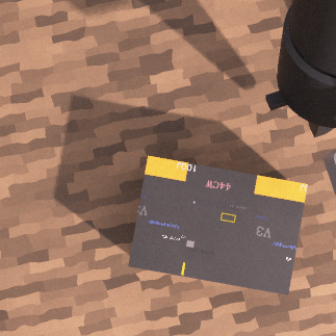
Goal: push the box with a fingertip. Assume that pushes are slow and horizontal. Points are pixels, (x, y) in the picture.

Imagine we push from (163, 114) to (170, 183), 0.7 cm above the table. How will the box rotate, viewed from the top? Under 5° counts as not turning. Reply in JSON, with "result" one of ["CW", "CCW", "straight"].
{"result": "CCW"}
